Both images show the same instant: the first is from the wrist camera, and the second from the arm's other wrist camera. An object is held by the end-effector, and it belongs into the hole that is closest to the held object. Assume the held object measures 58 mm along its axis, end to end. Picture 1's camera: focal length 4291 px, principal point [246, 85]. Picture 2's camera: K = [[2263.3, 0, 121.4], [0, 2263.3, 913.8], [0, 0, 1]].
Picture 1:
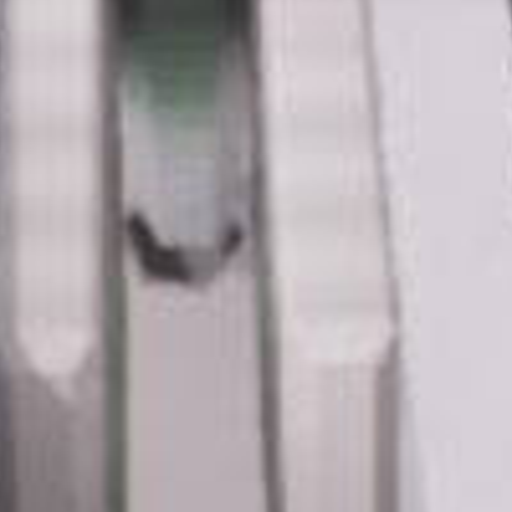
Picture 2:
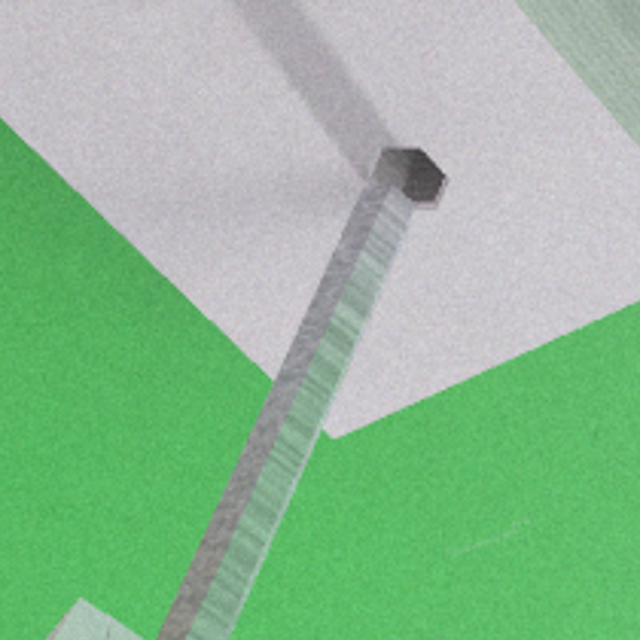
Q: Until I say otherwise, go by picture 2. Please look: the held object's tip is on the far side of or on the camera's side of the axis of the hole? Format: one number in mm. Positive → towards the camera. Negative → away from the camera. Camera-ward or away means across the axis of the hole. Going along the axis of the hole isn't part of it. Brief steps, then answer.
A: Tip at [388, 204], hole at [406, 179]
Gap along the axis ≈ 1.3 mm
Pushed straight in, it lands at [396, 185]
Its miss has a component of 9.9 px away from the camera
Scale that way ≈ 15.52 px/mm
Offset = 9.9 / 15.52 = 0.6 mm
=> -0.6
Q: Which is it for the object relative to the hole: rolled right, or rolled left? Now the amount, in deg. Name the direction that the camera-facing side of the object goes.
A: Left, 9°
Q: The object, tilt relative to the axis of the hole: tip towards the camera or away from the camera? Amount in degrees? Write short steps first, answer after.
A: Tip at [388, 204]
20 mm back along its center line: [246, 519]
If it were straight, that would be at [260, 512]
The difference has a component of 13.0 px away from the camera
At about 13.65 px/mm, that's 13.0 / 13.65 = 1.0 mm
Its rear end leans asin(1.0 / 20) = 3° that way, so its tip points towards the camera
=> Towards, 3°
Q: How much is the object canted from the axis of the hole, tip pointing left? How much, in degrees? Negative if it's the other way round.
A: -1
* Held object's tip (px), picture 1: [187, 203]
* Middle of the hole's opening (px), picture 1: [185, 229]
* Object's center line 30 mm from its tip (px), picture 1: [183, 64]
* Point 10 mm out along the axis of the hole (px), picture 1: [183, 211]
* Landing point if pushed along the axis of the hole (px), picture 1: [187, 206]
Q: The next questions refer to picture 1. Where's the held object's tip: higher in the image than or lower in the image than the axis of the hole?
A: Higher
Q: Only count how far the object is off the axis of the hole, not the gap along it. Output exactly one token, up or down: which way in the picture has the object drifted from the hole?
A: up
